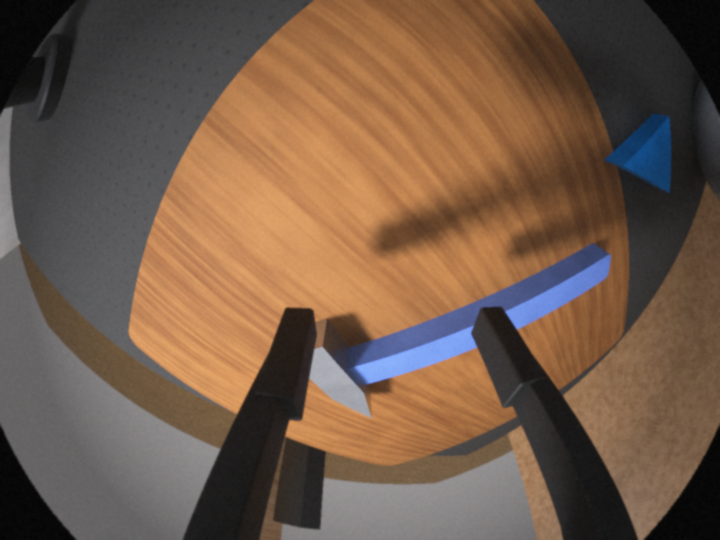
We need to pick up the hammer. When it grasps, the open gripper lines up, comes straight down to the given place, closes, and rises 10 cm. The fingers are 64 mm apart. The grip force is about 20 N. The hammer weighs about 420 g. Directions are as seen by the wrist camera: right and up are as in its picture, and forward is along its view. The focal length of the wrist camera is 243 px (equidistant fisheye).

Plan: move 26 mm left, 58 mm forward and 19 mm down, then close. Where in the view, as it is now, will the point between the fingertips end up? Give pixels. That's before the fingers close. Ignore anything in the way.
(341, 333)

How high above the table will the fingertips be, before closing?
7 mm

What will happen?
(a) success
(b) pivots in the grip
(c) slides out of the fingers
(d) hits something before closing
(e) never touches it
d

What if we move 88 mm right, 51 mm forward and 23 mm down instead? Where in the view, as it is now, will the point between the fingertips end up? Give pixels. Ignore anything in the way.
(509, 333)

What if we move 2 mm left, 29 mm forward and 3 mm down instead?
(386, 317)

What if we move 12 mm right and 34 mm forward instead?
(411, 309)

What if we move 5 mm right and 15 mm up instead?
(412, 283)

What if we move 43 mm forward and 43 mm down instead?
(385, 377)

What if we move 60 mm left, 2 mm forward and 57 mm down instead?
(266, 432)

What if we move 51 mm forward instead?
(385, 305)
